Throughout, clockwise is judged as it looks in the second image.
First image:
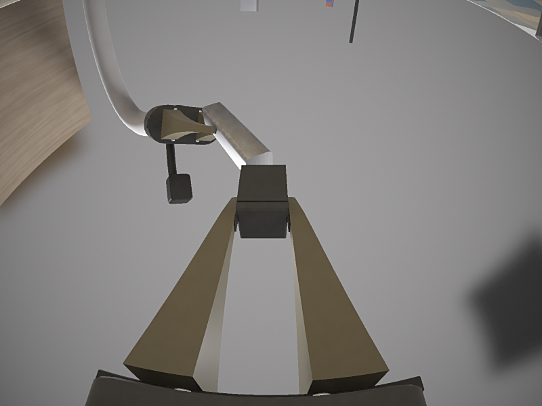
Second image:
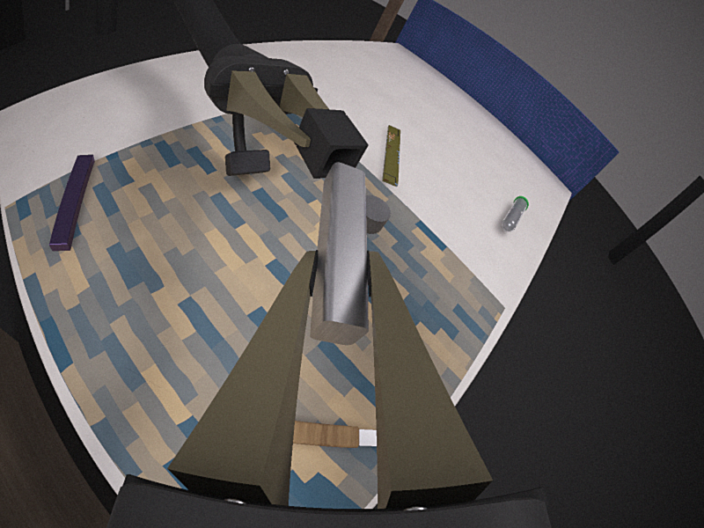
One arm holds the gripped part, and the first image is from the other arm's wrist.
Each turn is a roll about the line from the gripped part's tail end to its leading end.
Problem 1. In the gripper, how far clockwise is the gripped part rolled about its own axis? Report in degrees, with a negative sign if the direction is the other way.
25
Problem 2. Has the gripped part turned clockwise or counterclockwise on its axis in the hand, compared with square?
Clockwise
